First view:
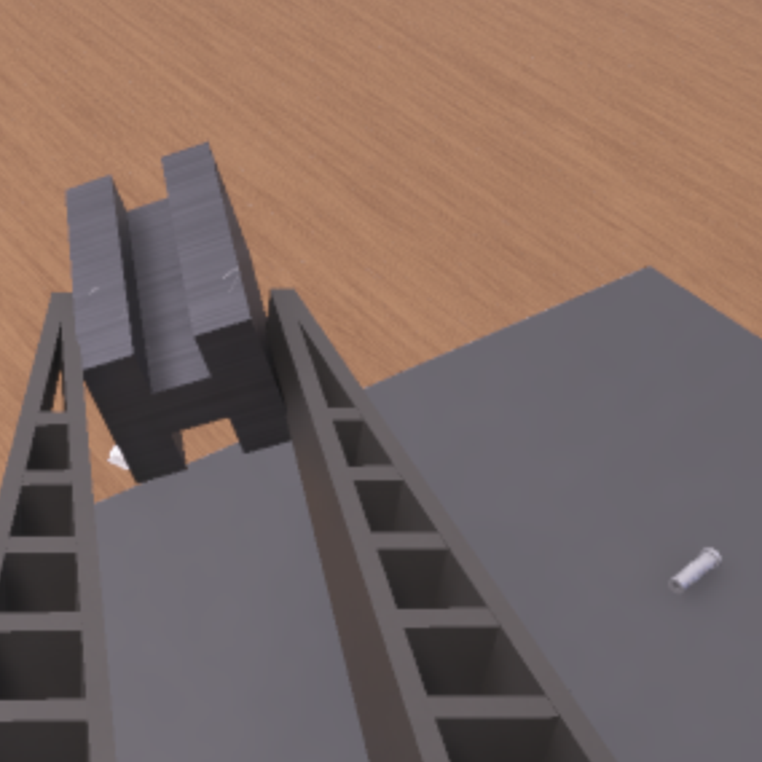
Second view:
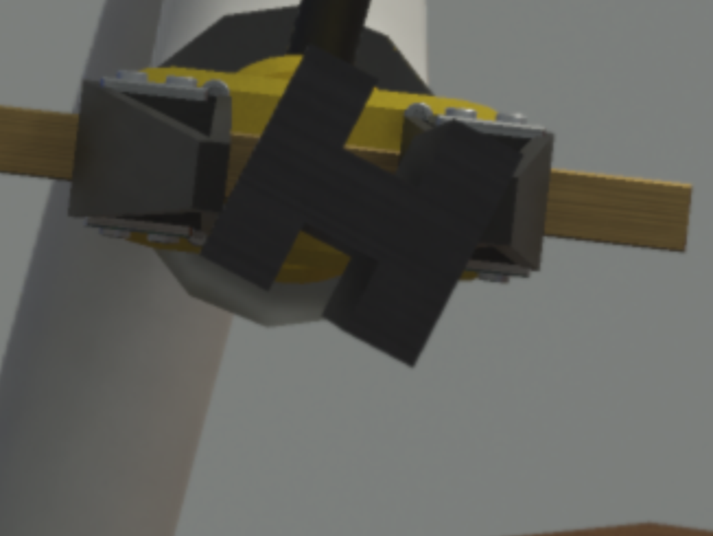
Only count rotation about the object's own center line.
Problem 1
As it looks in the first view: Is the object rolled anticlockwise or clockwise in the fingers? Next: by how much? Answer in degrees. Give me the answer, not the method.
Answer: Anticlockwise, 21°
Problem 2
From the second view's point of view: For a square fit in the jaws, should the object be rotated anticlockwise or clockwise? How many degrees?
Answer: Anticlockwise, 21°
